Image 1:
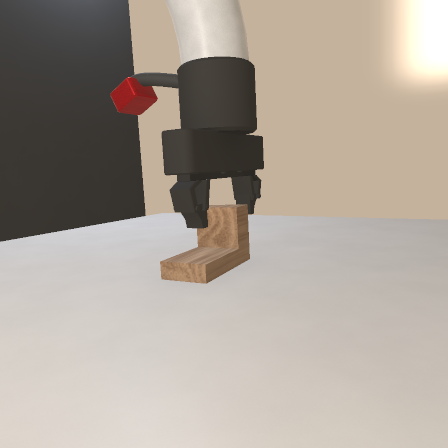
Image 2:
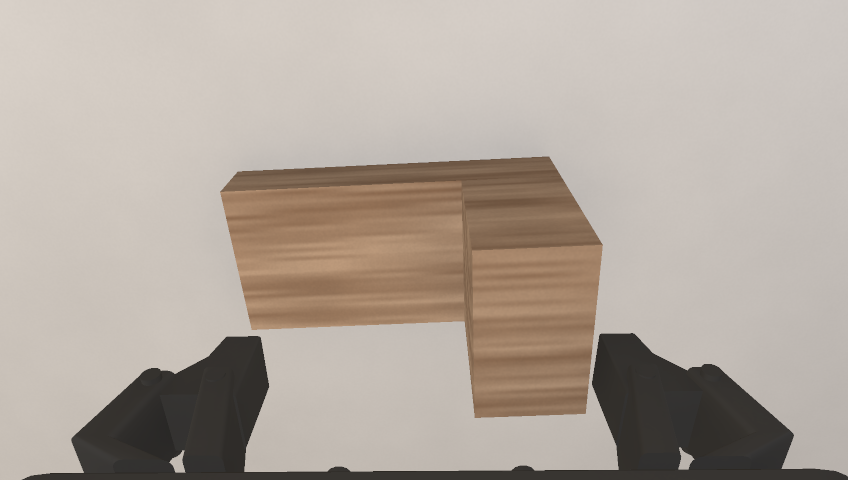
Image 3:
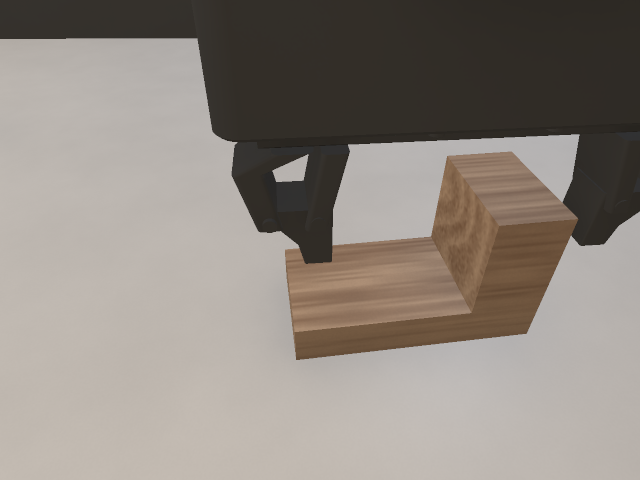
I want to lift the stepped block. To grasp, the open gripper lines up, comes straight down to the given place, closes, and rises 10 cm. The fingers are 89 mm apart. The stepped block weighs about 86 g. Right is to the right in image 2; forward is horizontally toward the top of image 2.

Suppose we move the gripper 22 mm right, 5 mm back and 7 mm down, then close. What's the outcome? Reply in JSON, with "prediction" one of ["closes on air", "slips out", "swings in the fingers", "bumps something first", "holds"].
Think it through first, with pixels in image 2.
Open fingertips: [350, 360] and [664, 358]
Their height above the table: 42 mm
Way in: clear.
The fingers overlap it by 19 mm from their tips.
Width at the pads: 29 mm
Once gripped, the pads press on it head-on.
Weight: about 86 g
Center of mass: [443, 262], 29 mm horizontally from the middle of where it's gripped
The pads can hold that.
Answer: {"prediction": "holds"}

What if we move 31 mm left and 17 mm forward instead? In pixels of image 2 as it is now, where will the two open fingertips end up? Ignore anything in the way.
[135, 309] and [482, 307]

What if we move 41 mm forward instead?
[244, 226] and [618, 222]

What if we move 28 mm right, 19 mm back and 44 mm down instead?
[381, 325] and [633, 323]

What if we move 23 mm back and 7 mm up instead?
[269, 446] and [590, 444]

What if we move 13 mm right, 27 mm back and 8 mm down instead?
[324, 416] and [617, 414]
